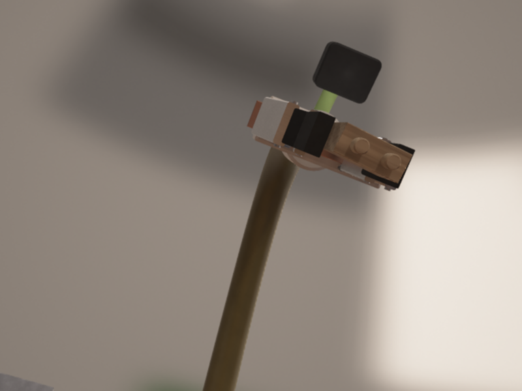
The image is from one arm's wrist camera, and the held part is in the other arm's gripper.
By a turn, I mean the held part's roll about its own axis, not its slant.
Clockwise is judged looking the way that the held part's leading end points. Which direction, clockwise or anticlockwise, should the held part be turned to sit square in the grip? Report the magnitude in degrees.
clockwise, 4°

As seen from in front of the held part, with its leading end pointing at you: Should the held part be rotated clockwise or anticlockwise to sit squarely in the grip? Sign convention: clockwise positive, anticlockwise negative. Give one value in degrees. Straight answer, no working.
-4
